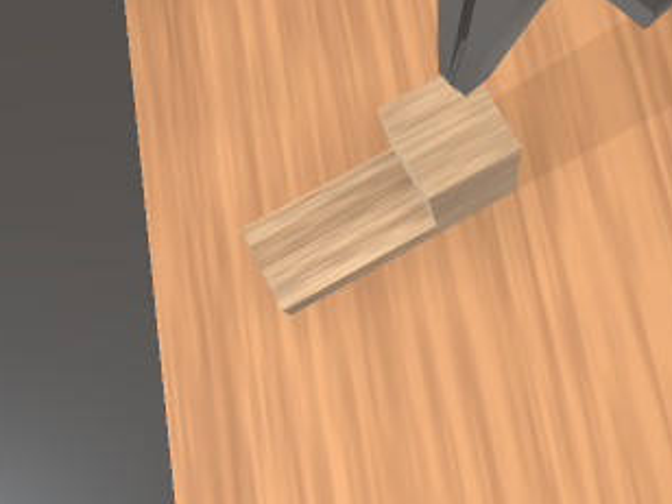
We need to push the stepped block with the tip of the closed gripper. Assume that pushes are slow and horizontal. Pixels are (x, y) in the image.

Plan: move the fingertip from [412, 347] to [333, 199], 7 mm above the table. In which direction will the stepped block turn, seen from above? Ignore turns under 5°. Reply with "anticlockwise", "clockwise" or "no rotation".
clockwise
